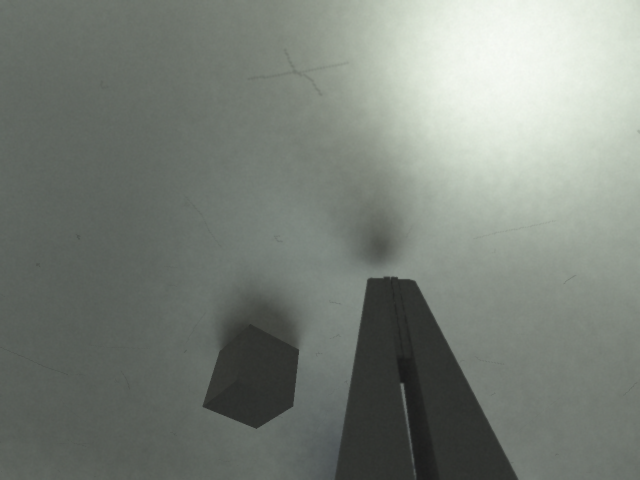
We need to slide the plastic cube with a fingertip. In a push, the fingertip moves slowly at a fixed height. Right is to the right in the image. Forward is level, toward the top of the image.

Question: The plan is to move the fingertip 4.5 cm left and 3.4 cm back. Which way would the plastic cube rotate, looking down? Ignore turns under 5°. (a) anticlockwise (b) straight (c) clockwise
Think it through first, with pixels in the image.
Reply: The push goes from (388, 289) to (239, 357).
In the image, it goes mostly left.
The center of mass is at (253, 376). Projected to the push's height, it's at (254, 371).
The push's line passes above the center of mass.
Pushing left, above the center of mass, turns it counterclockwise.
Answer: a
